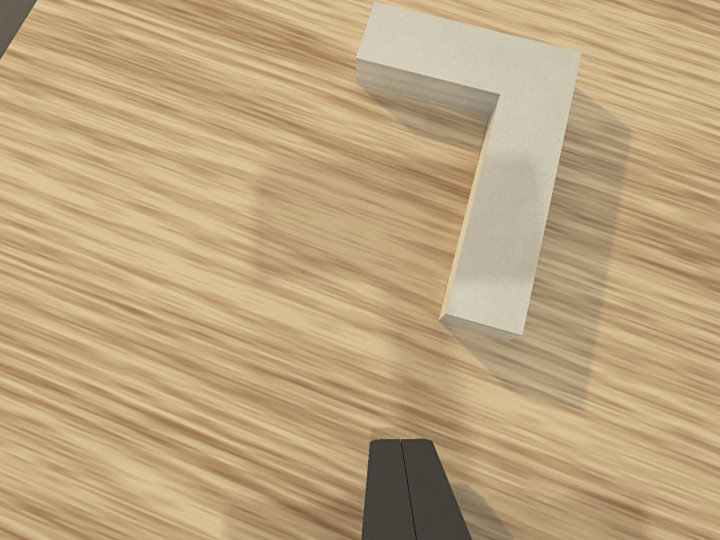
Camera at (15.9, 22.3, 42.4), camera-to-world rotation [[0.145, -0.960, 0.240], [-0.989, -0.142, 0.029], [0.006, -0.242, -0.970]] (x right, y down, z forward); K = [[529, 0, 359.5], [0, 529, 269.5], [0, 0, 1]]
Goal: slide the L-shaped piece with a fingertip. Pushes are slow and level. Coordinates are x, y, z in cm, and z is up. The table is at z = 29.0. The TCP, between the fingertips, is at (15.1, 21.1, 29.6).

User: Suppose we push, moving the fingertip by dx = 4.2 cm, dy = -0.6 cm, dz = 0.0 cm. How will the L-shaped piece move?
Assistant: It slides along with almost no turn.

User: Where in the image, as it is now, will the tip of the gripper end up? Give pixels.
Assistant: (447, 274)

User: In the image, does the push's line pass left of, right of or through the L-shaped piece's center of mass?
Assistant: Through it

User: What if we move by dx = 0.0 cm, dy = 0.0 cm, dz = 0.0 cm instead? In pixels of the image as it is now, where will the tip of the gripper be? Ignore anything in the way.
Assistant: (400, 445)

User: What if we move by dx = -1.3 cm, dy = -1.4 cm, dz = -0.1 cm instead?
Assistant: (452, 513)

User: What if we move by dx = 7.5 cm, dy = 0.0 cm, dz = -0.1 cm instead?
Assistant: (435, 152)
